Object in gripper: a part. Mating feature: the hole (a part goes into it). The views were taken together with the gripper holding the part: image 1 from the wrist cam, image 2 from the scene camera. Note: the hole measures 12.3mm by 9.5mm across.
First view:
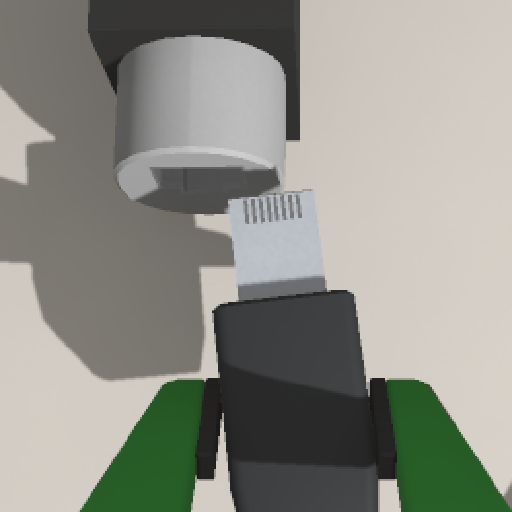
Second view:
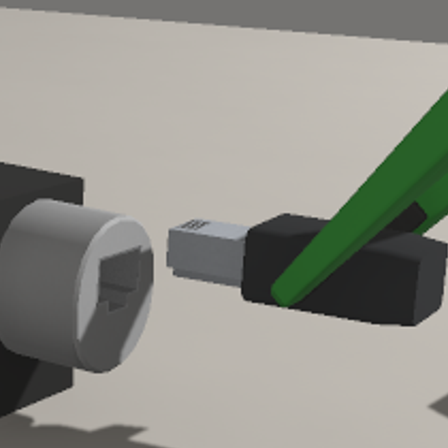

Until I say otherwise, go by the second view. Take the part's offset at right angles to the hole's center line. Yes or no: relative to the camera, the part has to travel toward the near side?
Yes
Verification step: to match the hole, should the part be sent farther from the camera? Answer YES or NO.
NO
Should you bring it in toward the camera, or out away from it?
In toward the camera
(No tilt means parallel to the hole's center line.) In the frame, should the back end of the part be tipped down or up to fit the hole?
down
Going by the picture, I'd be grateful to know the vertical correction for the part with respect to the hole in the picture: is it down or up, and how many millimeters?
Down, 7.7 mm
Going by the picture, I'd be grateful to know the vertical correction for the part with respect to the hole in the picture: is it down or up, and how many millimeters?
Down, 7.7 mm
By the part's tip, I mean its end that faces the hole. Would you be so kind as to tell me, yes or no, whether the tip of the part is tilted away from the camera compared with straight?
No
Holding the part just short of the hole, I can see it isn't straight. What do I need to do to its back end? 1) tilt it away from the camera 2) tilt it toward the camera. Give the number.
2
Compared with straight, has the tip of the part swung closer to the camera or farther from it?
closer
